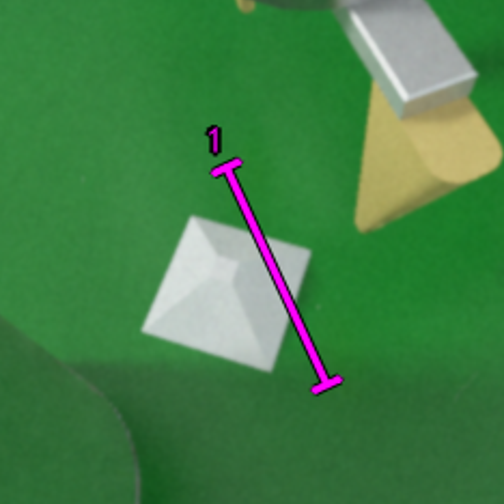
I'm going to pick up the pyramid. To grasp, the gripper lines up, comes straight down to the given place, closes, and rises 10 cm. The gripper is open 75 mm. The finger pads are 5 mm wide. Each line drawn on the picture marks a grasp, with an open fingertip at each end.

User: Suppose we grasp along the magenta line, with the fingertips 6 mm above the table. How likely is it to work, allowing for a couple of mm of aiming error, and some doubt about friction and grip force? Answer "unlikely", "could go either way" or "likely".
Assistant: unlikely
